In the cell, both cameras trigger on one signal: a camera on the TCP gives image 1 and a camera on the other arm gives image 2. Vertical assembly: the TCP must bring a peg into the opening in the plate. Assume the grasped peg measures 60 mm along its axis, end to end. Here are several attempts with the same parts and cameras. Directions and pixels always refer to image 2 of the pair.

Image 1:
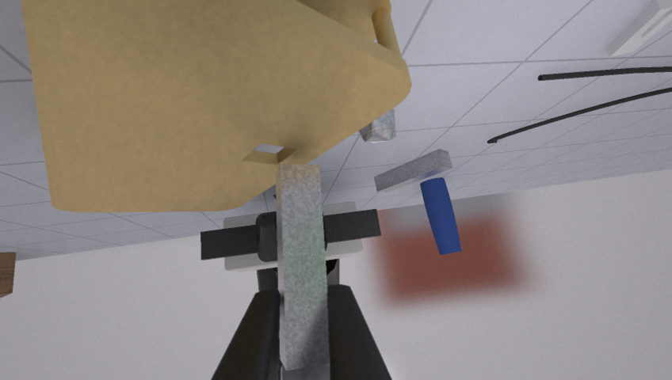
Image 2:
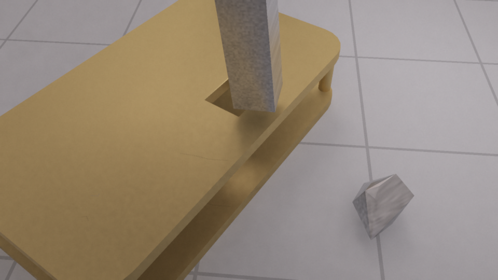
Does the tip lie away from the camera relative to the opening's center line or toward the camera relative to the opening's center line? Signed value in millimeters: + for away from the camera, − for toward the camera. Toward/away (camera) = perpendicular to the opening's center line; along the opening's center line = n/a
-5.5

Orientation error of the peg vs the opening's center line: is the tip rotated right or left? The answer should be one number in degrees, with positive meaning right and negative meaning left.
5.5

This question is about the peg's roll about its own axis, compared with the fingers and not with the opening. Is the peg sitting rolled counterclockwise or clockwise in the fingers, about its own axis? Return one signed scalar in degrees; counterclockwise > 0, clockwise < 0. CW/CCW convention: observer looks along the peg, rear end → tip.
-18.0

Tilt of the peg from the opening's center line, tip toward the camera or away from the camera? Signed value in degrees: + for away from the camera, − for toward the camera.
0.4
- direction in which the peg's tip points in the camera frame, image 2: [0.10, 0.67, 0.74]

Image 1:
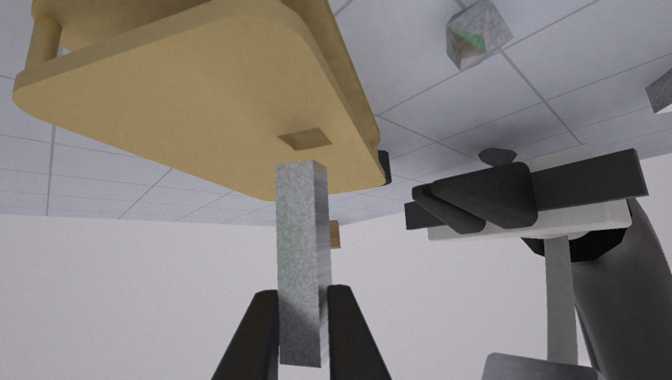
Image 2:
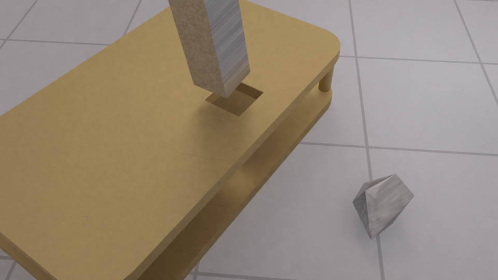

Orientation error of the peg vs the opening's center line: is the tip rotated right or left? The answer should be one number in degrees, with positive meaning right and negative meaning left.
7.1

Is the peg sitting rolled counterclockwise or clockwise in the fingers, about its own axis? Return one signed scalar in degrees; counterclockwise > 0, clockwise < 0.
17.7

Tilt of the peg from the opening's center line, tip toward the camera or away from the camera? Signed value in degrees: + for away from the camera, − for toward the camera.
3.1
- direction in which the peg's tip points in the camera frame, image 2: [0.12, 0.63, 0.77]

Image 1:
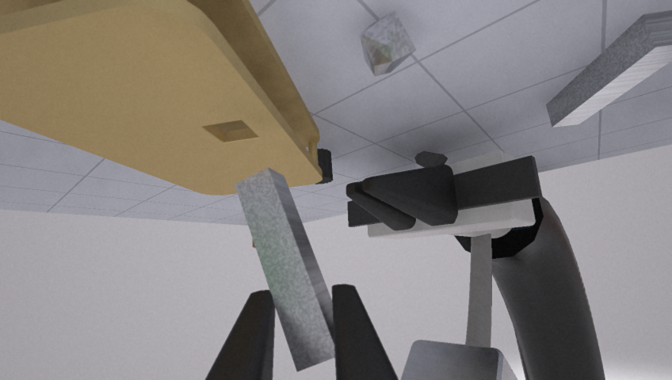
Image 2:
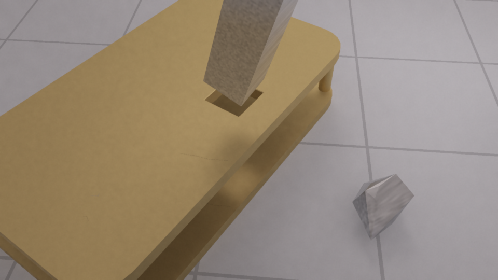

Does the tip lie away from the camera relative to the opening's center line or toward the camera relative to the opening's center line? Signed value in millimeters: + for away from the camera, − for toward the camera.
-10.5

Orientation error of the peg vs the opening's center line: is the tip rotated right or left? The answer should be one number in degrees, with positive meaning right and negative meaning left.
-13.5

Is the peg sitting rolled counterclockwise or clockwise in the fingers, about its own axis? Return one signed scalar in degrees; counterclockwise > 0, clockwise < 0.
14.8

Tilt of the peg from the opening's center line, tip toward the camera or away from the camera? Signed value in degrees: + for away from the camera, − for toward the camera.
12.4
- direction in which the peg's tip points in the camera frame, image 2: [-0.24, 0.50, 0.83]

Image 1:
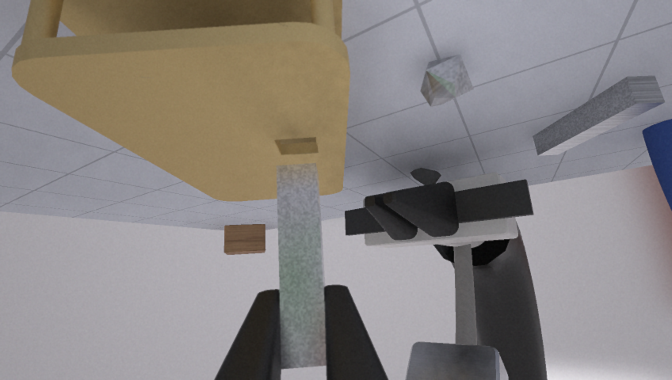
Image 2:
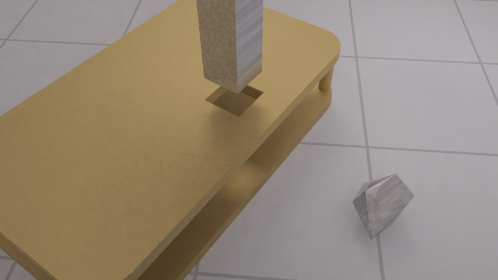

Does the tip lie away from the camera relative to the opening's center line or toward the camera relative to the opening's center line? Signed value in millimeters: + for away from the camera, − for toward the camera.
0.0

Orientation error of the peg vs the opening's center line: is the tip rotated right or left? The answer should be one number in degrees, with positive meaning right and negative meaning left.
0.0

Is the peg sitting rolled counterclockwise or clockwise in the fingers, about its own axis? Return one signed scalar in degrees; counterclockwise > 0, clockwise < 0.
0.0

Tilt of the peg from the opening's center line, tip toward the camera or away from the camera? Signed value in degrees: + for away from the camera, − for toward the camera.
0.0
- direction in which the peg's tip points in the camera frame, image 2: [0.00, 0.68, 0.74]

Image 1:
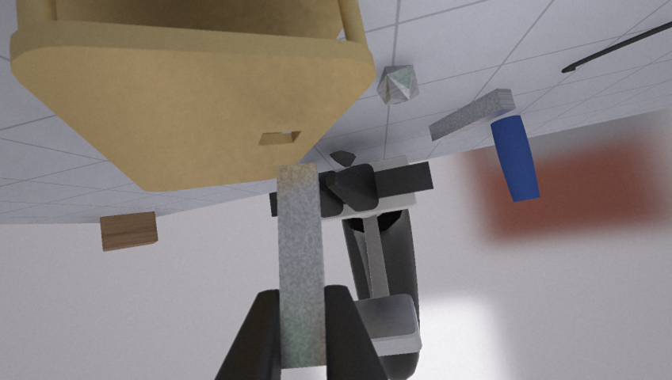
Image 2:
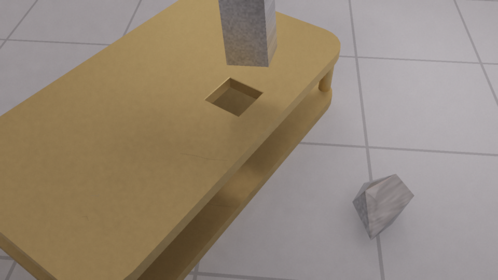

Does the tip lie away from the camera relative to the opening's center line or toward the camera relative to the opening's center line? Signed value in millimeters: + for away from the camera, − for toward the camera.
2.9

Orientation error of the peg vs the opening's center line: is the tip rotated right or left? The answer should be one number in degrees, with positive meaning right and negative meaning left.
4.5

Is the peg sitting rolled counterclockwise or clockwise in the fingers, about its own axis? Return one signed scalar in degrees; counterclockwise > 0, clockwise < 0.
0.0

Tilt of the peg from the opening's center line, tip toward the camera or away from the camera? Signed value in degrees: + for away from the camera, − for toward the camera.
-9.0
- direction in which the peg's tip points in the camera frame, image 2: [0.09, 0.78, 0.62]
